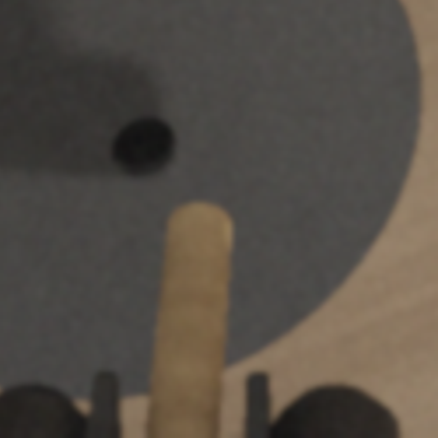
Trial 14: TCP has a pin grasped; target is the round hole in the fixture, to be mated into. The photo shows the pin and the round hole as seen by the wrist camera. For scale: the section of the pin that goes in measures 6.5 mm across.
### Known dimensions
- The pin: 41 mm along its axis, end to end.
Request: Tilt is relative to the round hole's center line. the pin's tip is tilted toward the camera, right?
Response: yes
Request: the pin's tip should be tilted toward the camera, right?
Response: no
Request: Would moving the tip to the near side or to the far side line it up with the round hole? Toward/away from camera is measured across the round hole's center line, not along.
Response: near side
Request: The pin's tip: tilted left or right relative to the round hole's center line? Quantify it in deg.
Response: 15 deg right
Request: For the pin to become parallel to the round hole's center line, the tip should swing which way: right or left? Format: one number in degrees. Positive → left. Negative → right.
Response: 15
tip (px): [200, 226]
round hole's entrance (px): [144, 146]
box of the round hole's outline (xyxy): [111, 117, 176, 176]
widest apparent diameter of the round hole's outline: 68 px
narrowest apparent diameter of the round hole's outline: 56 px
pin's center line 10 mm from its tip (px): [191, 322]
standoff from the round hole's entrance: 8.0 mm
